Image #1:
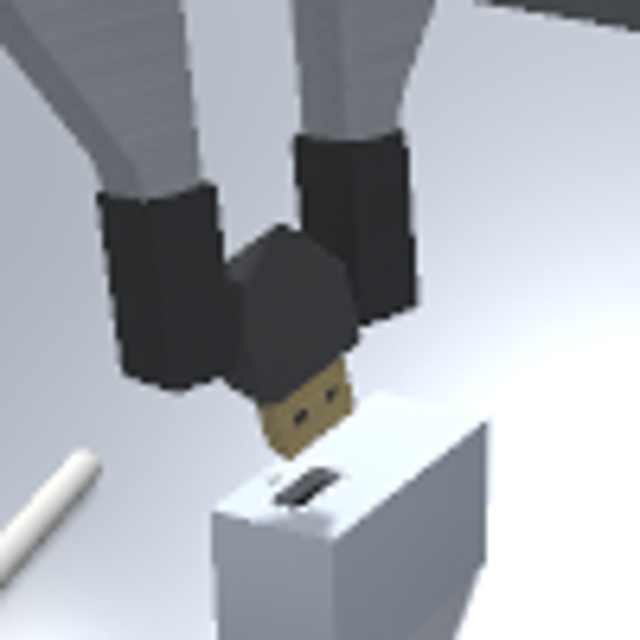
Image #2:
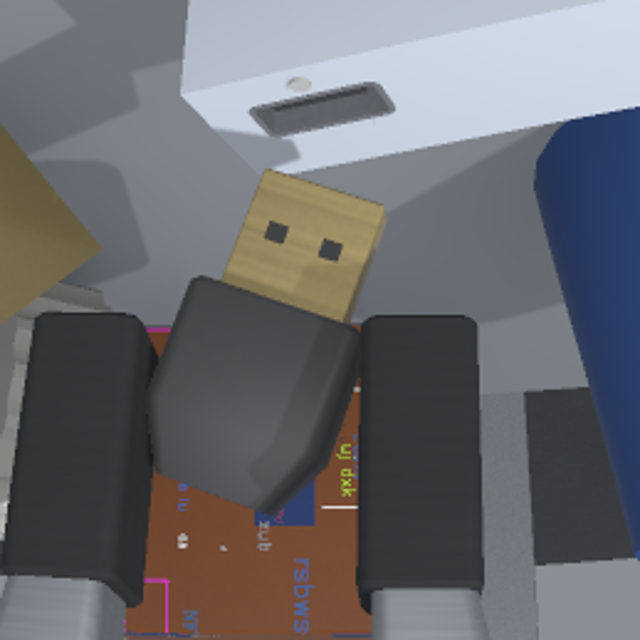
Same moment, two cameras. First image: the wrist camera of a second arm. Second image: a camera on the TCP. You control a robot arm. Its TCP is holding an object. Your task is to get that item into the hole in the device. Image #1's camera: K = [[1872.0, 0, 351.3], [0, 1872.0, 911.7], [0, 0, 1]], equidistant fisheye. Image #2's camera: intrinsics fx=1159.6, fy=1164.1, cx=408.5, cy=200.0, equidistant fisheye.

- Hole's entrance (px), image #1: (307, 487)
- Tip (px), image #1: (312, 429)
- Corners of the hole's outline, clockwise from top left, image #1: (265, 502), (315, 465), (347, 473), (298, 510)
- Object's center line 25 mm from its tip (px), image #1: (272, 283)
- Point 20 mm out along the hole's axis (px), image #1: (303, 346)
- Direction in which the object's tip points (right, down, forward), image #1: [0.18, 0.51, 0.84]
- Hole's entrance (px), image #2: (322, 110)
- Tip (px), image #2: (326, 193)
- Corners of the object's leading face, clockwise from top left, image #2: (264, 166), (386, 204), (388, 219), (271, 182)
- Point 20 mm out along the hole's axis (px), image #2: (320, 302)
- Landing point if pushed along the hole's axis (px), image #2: (327, 114)
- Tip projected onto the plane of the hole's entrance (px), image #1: (314, 488)
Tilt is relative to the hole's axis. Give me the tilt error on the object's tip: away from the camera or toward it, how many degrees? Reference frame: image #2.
Toward the camera, 10°
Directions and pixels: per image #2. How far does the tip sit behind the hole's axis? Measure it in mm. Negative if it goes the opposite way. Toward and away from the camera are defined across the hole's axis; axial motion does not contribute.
0.9
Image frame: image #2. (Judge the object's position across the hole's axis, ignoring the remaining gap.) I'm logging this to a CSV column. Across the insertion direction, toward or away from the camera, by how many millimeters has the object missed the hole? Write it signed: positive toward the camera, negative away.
-0.9
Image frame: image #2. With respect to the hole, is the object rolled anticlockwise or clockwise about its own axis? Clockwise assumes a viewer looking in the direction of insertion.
Clockwise
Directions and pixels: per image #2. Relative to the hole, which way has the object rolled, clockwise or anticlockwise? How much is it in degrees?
Clockwise, 19°
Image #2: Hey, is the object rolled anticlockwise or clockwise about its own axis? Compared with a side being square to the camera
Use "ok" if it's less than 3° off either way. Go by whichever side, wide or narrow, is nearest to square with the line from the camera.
Anticlockwise
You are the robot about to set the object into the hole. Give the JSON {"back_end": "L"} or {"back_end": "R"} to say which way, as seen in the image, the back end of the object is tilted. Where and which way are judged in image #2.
{"back_end": "L"}
